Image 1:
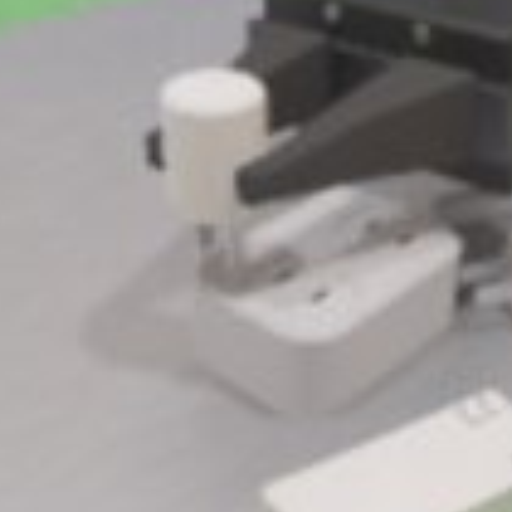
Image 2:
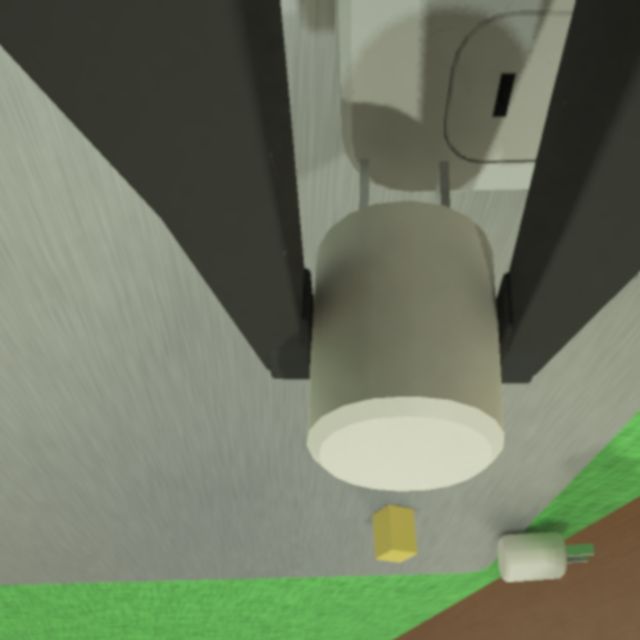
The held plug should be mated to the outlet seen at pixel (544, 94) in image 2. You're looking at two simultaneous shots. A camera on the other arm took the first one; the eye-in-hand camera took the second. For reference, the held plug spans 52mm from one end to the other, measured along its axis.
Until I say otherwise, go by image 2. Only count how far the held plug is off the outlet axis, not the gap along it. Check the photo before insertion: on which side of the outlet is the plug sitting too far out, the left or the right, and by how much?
The left, 23.5 mm
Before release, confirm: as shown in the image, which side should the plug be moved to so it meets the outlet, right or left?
Right
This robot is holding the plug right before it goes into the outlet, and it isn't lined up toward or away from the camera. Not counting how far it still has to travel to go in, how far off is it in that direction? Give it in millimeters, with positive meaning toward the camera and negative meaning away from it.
-3.3 mm
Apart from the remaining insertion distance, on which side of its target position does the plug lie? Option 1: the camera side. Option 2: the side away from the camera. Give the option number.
2
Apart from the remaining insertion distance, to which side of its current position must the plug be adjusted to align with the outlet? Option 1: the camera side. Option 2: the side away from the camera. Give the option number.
1
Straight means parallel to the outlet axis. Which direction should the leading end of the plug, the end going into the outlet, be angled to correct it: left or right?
left
